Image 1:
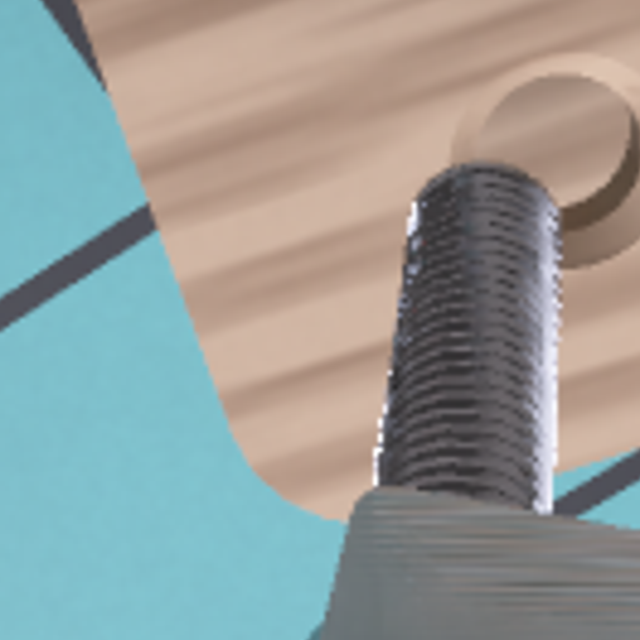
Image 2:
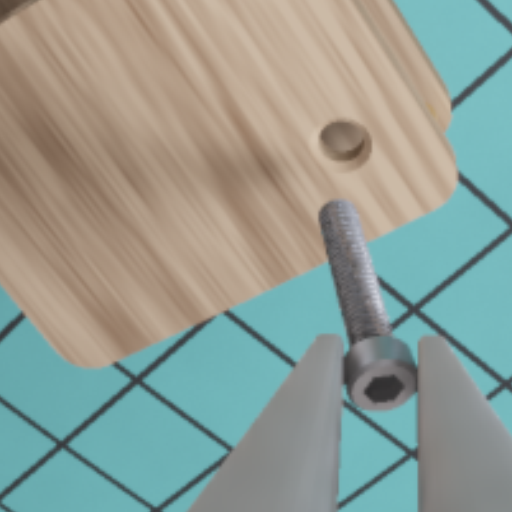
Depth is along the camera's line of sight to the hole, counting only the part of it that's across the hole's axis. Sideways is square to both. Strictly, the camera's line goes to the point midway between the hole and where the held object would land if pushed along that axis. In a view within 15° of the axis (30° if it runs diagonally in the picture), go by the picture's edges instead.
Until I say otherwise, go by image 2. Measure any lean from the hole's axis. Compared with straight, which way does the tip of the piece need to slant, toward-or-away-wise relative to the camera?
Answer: Away from the camera
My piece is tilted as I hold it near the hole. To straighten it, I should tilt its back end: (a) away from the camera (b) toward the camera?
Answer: b
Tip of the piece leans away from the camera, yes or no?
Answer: No
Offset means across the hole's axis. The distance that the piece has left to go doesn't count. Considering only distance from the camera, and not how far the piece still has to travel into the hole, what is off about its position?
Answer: It is too far from the camera
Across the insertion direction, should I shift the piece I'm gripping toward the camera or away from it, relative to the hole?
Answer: I should shift it toward the camera.
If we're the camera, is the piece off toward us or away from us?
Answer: away from us
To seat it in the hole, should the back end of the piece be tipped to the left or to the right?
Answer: left
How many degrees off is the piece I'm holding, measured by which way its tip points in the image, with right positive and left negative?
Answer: -12°
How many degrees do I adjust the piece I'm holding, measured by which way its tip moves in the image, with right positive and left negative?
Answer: 12°
